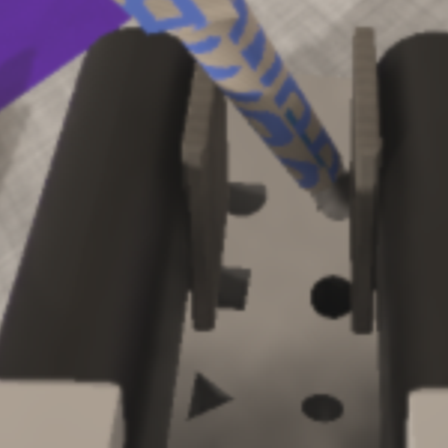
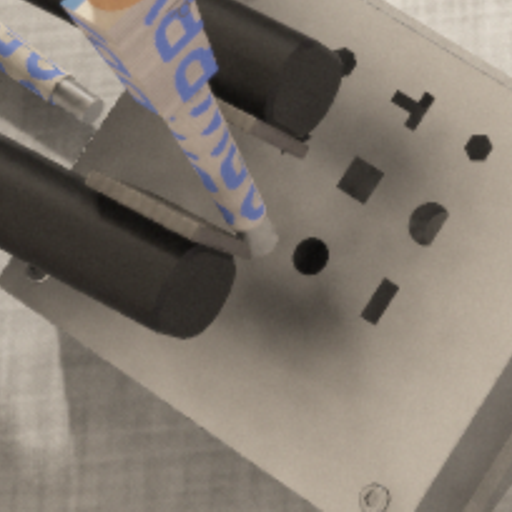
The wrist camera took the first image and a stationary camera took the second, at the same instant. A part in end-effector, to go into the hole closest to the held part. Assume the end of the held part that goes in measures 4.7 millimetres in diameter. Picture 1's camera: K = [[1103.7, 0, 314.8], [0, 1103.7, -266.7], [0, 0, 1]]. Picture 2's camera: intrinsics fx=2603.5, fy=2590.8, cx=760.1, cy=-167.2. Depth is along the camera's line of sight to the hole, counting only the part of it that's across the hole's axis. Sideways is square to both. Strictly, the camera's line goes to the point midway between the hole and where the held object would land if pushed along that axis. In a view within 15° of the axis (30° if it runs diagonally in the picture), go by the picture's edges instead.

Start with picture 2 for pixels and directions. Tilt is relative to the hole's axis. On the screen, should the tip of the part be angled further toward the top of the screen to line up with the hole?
Yes
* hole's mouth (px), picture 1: (333, 296)
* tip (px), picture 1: (342, 200)
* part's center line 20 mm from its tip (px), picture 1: (270, 99)
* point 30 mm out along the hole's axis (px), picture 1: (329, 120)
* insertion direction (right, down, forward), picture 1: [0.02, 0.86, 0.51]
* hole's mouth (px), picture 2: (310, 256)
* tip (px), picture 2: (260, 242)
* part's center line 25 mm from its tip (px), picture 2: (205, 138)
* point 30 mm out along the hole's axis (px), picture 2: (226, 215)
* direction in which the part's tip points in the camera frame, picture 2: [0.14, 0.65, 0.74]
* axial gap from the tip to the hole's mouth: 17.1 mm
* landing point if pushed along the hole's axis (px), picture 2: (307, 264)
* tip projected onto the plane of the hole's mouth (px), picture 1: (343, 295)
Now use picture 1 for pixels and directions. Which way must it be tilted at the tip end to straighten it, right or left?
left
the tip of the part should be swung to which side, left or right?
left
